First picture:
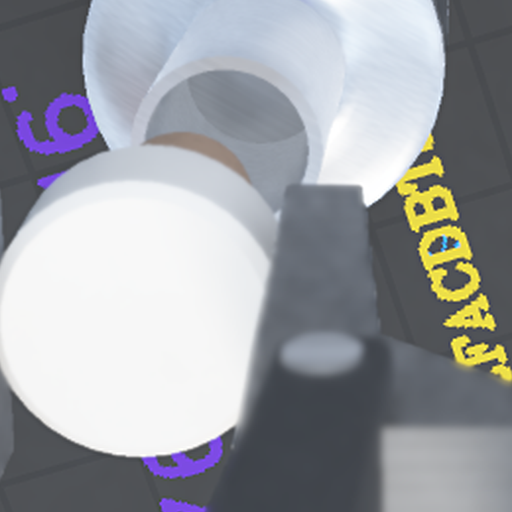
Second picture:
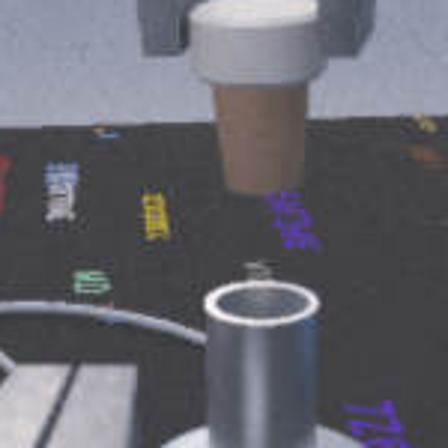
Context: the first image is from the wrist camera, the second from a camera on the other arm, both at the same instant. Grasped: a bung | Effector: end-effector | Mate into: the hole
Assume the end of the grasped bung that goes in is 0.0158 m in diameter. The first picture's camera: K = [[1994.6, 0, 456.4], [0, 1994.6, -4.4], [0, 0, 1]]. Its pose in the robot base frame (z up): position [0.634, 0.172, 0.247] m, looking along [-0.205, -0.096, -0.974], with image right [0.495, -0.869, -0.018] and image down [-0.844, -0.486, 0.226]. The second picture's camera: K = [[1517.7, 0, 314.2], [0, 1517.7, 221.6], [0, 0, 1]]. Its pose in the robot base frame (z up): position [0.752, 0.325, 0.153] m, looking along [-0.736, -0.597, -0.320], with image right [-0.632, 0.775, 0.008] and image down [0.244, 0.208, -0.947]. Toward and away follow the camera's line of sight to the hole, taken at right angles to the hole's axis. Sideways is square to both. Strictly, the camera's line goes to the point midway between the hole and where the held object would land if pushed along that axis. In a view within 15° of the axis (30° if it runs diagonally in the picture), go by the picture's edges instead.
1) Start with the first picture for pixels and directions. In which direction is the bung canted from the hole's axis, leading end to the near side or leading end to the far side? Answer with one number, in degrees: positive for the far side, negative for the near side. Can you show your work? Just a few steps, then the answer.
If it were straight, the bung would be seen about 21° from end-on
It's seen about 20° from end-on
Its back end leans 21 - 20 = 1° to the near side, so its leading end points to the far side
So: 1

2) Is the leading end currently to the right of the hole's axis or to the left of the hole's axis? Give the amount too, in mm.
Left, 1.8 mm

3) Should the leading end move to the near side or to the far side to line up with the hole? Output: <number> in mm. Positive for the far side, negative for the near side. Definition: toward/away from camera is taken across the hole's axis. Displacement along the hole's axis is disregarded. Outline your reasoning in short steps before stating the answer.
The first picture: leading end at [183, 198], hole at [226, 149]
The second picture: leading end at [264, 183], hole at [261, 302]
Let g be the gap along the axis, d the offset away from the first picture's camera, and s the offset to the right in the first picture
s ≈ -1.8 mm
In the first picture it looks 5.5 mm out along the axis: 0.33 g + 0.95 d + 0.01 s = 5.5
In the second picture it looks 19.6 mm out along the axis: 0.93 g + 0.3 d + 0.22 s = 19.6
Solving: g = 22.1 mm, d = -1.9 mm
So: 1.9

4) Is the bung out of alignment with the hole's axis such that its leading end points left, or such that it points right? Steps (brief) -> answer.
Leading end at [183, 198]
20 mm back along its center line: [152, 280]
If it were straight, that would be at [144, 280]
The difference has a component of 6.9 px right
At about 12.64 px/mm, that's 6.9 / 12.64 = 0.5 mm
Its back end leans asin(0.5 / 20) = 1° that way, so its leading end points left
So: Left
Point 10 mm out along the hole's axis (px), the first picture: [212, 180]
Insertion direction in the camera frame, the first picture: [0.02, -0.23, 0.97]
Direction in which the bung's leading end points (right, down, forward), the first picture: [-0.01, -0.22, 0.97]
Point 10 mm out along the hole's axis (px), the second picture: [261, 247]
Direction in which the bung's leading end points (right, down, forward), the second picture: [0.02, 0.95, 0.32]
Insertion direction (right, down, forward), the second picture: [-0.01, 0.95, 0.32]
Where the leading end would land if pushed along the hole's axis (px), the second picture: [264, 307]
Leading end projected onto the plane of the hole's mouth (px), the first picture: [216, 127]

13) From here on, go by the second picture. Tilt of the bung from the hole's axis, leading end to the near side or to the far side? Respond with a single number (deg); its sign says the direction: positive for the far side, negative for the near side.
0
